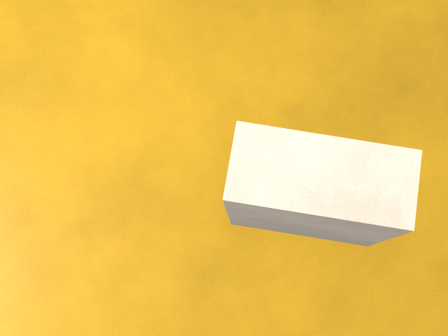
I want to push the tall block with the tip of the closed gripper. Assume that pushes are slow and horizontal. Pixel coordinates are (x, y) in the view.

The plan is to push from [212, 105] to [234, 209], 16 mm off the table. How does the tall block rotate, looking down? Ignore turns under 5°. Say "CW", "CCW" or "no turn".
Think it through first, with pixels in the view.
In the view, it goes mostly down.
The center of mass is at [312, 192]. Projected to the push's height, it's at [306, 201].
The push's line passes left of the center of mass.
Pushing down, left of the center of mass, turns it counterclockwise.
Answer: CCW
